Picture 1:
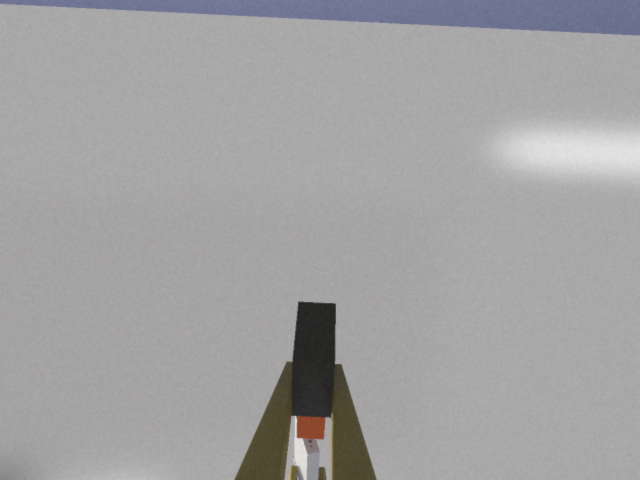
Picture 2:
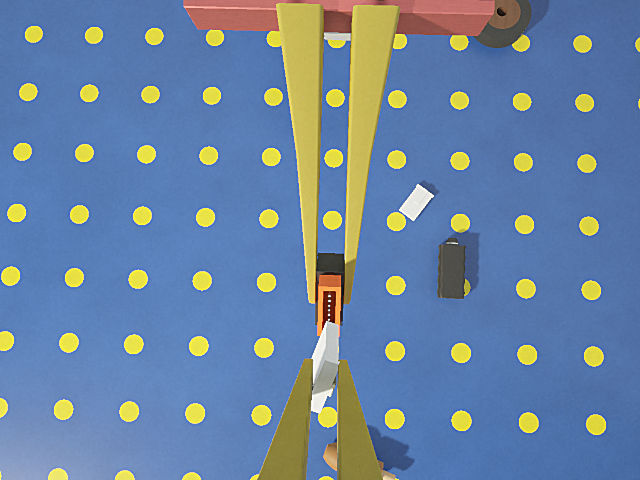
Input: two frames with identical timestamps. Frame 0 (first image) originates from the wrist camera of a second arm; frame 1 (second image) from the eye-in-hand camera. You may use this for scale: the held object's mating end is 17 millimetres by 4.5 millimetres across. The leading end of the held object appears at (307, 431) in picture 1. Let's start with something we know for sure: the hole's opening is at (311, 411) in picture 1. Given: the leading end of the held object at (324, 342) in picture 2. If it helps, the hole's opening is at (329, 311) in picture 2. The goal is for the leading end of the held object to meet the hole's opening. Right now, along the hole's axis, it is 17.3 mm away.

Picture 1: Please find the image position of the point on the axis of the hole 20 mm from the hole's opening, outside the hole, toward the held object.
(310, 447)

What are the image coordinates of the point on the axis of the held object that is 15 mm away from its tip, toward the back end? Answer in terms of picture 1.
(306, 456)

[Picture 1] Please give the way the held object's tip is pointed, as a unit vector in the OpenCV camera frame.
[0.04, -0.81, -0.58]

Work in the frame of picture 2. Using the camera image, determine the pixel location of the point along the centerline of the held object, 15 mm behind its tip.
(323, 363)

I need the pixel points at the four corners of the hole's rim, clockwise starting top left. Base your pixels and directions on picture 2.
(323, 290), (336, 291), (334, 332), (321, 332)

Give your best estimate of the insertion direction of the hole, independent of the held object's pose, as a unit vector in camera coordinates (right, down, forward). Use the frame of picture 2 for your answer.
[0.02, -0.31, 0.95]

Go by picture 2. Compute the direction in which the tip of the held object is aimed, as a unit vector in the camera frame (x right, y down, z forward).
[0.02, -0.31, 0.95]

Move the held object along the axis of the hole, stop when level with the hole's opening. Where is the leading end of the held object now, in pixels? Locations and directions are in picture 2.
(325, 321)

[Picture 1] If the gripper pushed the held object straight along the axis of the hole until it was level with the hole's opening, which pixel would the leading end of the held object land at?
(308, 400)

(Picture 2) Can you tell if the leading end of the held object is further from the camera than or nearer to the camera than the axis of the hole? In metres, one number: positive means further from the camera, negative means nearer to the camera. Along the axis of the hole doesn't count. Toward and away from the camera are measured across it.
+0.0043

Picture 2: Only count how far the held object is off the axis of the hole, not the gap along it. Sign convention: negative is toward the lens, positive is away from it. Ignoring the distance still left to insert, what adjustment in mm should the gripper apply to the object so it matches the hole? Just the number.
-4.3

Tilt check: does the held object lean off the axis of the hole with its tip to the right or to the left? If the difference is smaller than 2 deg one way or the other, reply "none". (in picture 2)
none

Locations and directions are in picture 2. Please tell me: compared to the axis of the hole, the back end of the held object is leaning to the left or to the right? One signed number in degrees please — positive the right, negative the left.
0

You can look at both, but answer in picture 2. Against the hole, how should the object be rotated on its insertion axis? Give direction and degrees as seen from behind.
Anticlockwise 18°

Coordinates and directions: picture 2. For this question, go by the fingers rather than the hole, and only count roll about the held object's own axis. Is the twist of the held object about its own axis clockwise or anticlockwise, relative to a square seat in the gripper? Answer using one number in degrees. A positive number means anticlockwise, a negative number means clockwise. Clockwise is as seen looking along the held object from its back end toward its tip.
-18
